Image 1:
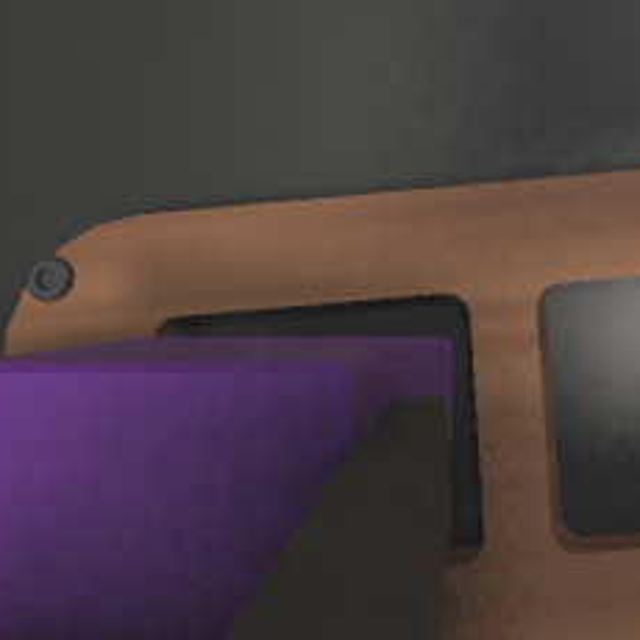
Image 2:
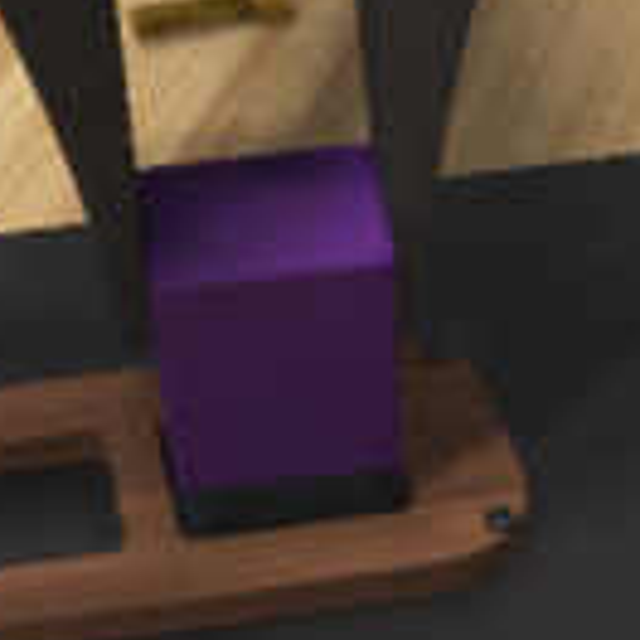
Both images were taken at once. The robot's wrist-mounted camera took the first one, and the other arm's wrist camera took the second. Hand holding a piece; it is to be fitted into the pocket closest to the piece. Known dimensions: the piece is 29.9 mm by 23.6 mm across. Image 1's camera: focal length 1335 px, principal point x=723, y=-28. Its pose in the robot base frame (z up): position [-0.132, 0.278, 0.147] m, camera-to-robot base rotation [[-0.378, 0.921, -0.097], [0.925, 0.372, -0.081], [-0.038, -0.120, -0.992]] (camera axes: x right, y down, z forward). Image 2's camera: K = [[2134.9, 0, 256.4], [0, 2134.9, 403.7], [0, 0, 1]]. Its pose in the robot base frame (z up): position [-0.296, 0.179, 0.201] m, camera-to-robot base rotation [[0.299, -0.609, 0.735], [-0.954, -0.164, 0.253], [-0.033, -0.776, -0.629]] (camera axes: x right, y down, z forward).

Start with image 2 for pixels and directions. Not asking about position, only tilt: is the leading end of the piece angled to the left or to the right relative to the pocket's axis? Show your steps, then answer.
Leading end at x=280, y=418
30 mm back along its center line: x=265, y=248
If it were straight, that would be at x=274, y=234
The difference has a component of 8.8 px to the left
At about 8.01 px/mm, that's 8.8 / 8.01 = 1.1 mm
Its rear end leans asin(1.1 / 30) = 2° that way, so its leading end points to the right
=> Right
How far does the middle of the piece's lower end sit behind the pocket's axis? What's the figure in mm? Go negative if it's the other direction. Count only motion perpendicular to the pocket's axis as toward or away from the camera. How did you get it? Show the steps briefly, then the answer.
Image 2: leading end at x=280, y=418, pocket at x=282, y=464
Image 1: leading end at x=289, y=467, pocket at x=316, y=438
Let g be the gap along the axis, d the offset away from image 2's camera, and s the offset to the right in image 2
s ≈ 0.0 mm
In image 2 it looks 6.1 mm out along the axis: 0.76 g + 0.65 d = 6.1
In image 1 it looks 0.9 mm across the axis (down is positive): 0.79 d - 0.61 s = 0.9
Solving: g = 7.1 mm, d = 1.1 mm
=> 1.1
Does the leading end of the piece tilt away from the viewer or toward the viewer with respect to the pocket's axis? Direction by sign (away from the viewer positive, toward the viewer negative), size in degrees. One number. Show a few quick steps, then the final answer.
If it were straight, the piece would be seen about 51° from end-on
It's seen about 45° from end-on
Its rear end leans 51 - 45 = 6° toward the viewer, so its leading end points away from the viewer
=> 6
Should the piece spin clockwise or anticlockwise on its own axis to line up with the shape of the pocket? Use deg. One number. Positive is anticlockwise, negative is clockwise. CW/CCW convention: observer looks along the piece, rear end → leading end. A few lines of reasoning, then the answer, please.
Across its leading end, its midline runs from x=174, y=430 to x=386, y=406
Matched to the pocket, that would run from x=175, y=437 to x=384, y=400
So it's rolled about 5° clockwise
=> 5
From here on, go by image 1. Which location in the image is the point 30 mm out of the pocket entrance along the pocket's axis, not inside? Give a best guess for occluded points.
x=181, y=527
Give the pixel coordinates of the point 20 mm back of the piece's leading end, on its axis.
x=209, y=505
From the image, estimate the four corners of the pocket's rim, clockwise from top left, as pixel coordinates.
x=151, y=318, x=468, y=290, x=486, y=561, x=160, y=588
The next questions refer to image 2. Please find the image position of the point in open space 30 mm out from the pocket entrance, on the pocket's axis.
x=276, y=284
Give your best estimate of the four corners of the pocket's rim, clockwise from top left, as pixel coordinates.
x=152, y=421, x=377, y=390, x=419, y=509, x=179, y=543
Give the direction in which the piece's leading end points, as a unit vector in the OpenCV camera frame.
[0.07, 0.71, 0.70]
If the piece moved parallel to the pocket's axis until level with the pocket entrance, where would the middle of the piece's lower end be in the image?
x=281, y=459
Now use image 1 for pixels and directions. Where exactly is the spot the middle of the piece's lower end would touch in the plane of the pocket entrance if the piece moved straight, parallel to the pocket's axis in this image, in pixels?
x=315, y=449
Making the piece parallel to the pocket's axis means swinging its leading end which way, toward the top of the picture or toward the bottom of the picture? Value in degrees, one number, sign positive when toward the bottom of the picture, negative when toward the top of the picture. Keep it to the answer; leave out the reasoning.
-5
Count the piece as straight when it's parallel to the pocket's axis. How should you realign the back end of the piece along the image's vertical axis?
Tilt it down
